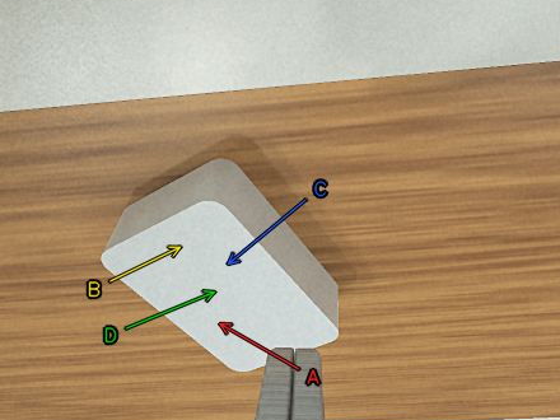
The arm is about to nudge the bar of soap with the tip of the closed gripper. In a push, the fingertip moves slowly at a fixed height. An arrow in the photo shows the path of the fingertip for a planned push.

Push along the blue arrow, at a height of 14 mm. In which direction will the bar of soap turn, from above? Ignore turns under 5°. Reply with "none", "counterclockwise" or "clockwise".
counterclockwise
